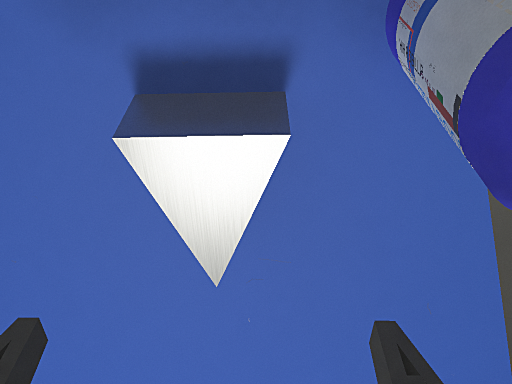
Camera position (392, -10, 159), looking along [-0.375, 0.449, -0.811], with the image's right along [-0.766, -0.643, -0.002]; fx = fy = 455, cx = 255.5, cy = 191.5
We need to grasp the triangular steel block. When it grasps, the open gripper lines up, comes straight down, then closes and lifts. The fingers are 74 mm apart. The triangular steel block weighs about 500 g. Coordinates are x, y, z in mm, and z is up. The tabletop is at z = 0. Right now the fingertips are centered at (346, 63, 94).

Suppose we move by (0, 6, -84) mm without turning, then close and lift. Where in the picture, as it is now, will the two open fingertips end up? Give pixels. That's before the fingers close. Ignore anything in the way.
(120, 153) and (315, 155)

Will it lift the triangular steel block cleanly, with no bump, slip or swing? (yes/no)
yes

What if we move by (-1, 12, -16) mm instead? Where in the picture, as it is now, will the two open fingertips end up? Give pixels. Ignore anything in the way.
(50, 304) and (327, 307)
